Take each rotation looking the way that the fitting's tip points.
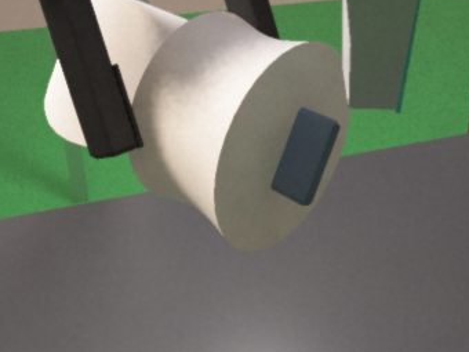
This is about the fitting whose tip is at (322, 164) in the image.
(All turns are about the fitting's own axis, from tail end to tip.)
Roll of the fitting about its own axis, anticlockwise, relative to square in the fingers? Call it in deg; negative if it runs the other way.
27
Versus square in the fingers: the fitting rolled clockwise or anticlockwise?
anticlockwise
